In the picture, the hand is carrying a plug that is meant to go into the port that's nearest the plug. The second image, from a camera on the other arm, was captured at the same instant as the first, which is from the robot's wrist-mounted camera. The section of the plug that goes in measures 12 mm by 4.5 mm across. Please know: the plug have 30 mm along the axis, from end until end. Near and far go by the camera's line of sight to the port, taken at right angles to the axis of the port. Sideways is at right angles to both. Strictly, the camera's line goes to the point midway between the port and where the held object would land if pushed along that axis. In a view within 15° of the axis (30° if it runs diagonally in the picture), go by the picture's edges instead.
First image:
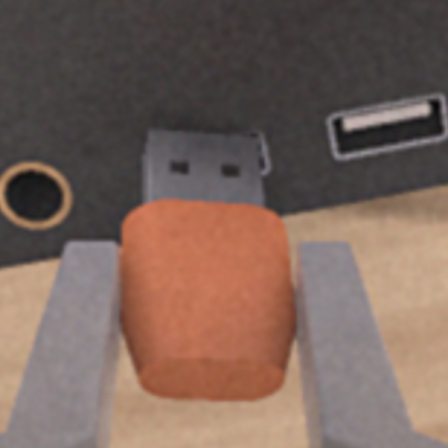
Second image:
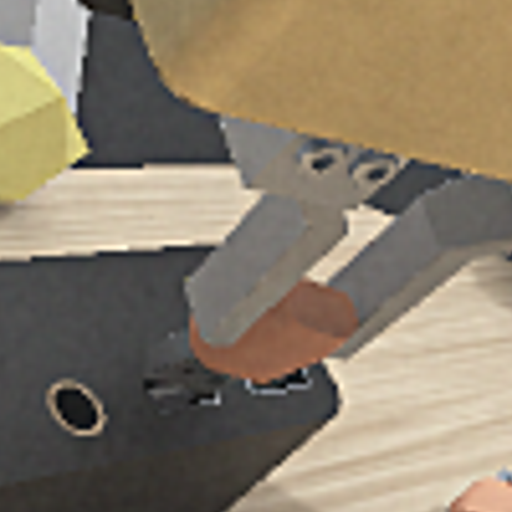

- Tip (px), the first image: (200, 146)
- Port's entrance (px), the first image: (208, 161)
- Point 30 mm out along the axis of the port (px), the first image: (208, 328)
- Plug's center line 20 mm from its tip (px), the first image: (207, 292)
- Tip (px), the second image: (176, 371)
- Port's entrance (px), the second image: (181, 391)
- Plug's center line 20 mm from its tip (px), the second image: (270, 330)
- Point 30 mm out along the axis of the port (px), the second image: (306, 269)
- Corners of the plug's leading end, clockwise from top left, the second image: (143, 347), (207, 366), (208, 395), (144, 377)
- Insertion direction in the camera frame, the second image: [-0.59, 0.47, 0.66]
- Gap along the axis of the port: 1.1 mm
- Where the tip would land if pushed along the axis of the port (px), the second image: (172, 375)
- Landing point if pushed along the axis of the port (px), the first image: (200, 141)
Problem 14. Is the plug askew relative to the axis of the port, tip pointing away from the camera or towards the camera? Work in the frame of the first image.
Towards
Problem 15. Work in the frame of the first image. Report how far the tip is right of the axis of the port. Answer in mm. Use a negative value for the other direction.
-0.8
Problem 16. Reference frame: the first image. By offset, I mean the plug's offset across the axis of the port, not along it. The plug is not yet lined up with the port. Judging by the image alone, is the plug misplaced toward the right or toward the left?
Toward the left
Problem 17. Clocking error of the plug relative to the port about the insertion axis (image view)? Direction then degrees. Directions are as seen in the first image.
CW 20 deg
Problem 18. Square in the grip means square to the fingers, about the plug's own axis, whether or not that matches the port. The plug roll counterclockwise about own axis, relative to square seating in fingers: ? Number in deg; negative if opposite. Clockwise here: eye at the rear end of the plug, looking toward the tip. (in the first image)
-8
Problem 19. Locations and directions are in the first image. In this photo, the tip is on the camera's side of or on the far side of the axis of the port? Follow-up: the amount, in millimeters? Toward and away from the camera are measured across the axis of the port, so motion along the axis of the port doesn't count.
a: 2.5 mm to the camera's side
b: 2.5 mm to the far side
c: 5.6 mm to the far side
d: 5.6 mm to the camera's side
a
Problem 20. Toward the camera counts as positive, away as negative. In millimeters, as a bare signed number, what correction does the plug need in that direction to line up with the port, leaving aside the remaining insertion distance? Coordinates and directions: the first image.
-2.5
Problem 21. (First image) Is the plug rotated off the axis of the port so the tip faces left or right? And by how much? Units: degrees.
2° left
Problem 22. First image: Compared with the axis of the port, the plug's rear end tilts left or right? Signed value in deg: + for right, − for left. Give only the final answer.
2
